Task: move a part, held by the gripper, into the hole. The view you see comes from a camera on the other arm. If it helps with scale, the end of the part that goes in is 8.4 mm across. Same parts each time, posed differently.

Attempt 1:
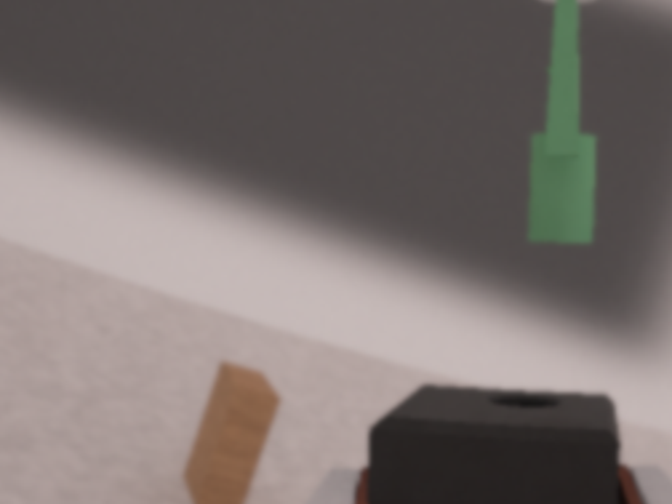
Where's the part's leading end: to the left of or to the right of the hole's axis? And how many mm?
4 mm right
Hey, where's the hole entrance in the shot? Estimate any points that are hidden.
(524, 400)
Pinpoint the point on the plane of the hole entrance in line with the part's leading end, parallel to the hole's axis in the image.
(553, 402)

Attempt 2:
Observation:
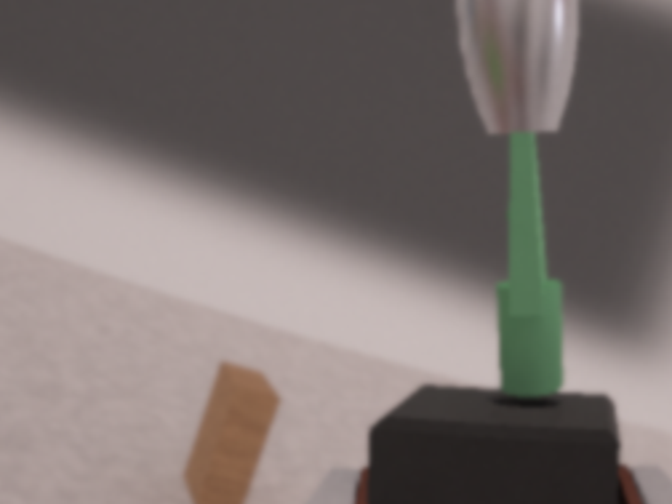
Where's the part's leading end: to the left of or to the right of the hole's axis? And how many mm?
1 mm right
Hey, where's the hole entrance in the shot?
(524, 400)
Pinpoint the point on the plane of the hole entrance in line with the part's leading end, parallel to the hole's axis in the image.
(531, 402)
